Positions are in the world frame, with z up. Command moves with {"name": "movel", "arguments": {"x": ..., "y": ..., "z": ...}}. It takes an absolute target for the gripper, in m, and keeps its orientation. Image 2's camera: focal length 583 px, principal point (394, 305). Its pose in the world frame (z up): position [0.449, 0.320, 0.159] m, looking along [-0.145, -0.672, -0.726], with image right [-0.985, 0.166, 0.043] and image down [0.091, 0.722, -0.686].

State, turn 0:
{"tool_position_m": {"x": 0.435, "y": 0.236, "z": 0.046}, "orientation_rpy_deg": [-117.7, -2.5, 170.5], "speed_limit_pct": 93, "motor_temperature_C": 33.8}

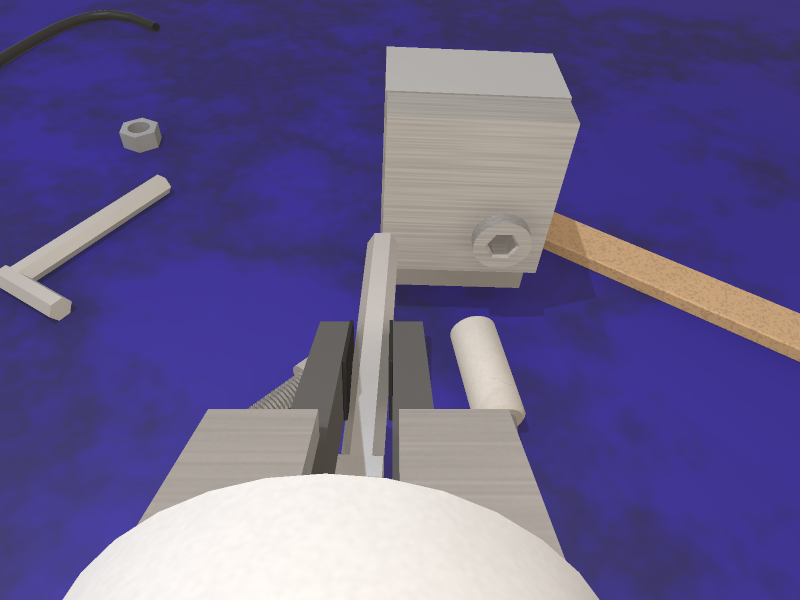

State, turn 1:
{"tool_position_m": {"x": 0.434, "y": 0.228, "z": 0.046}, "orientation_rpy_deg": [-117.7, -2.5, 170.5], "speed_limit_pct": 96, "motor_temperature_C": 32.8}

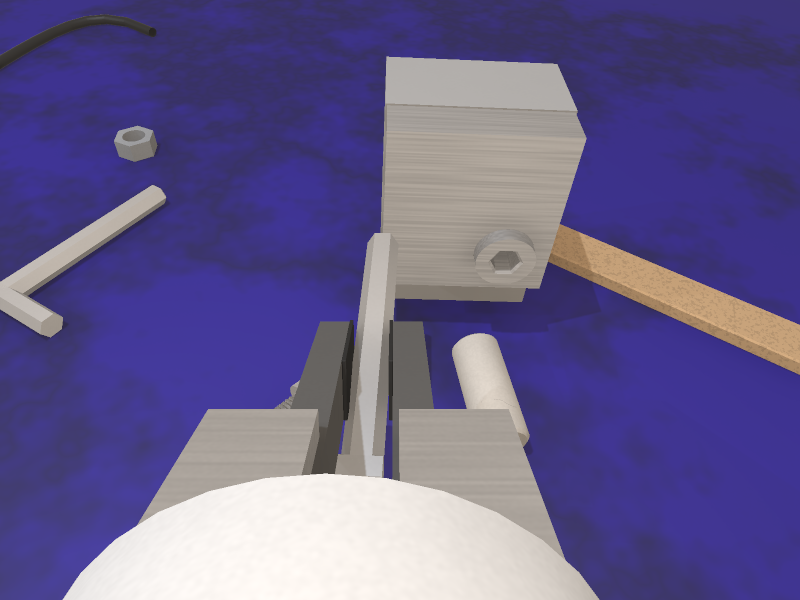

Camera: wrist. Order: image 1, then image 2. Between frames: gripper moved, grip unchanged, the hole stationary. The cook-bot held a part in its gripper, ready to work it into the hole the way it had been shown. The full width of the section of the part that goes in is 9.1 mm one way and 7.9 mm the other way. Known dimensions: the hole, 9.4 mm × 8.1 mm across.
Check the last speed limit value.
96%
